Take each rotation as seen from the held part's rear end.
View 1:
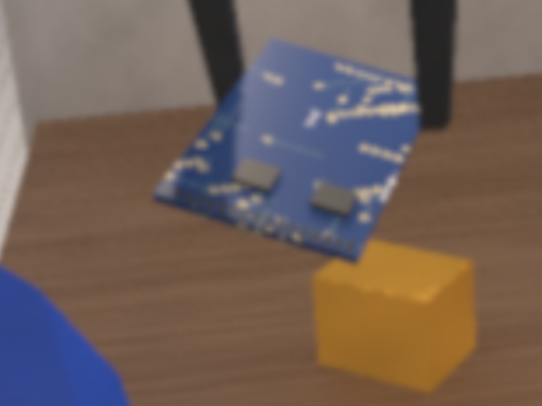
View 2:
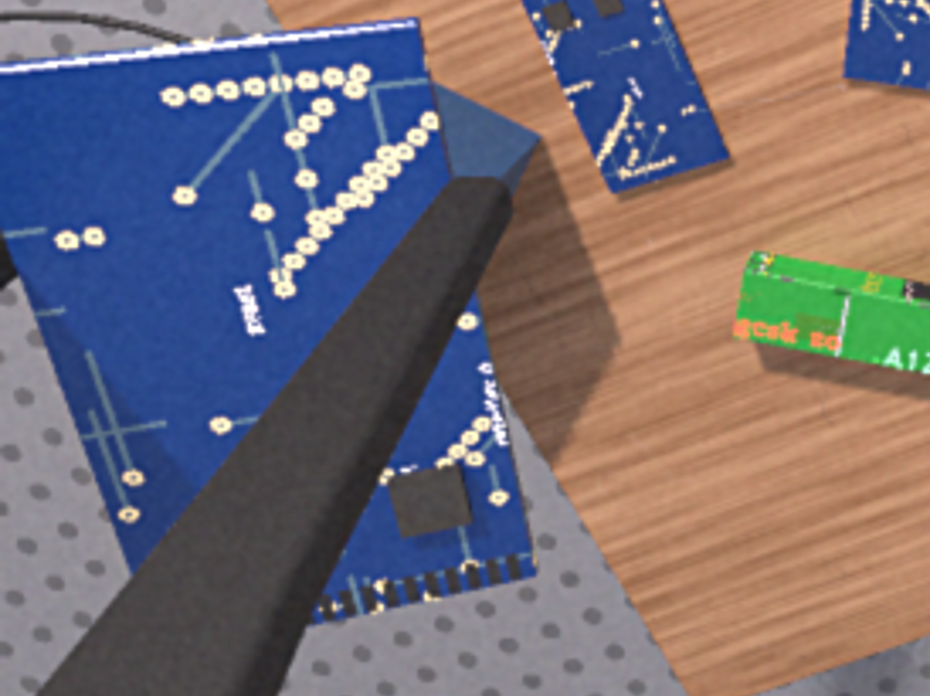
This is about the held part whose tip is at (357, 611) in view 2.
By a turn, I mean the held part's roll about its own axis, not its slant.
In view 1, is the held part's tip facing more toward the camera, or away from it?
Toward

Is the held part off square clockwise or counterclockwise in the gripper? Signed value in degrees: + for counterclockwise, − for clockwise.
16
